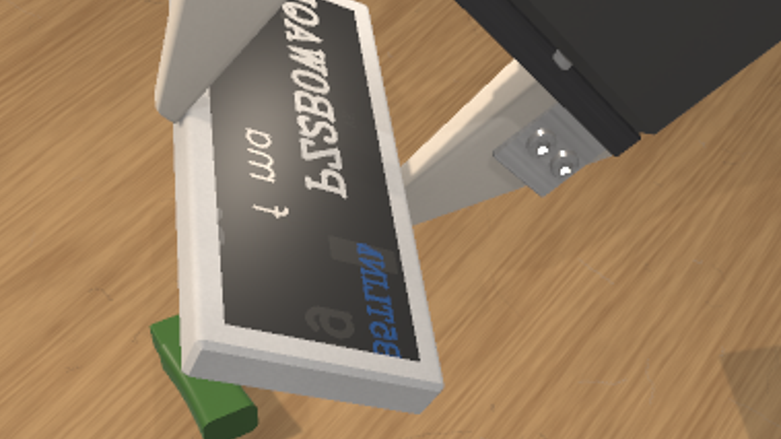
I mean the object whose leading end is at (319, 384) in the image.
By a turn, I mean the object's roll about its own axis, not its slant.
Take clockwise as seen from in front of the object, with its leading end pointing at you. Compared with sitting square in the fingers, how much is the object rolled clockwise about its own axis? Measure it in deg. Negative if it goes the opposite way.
-19
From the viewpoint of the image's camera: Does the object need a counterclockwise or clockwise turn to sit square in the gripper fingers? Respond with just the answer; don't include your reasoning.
clockwise
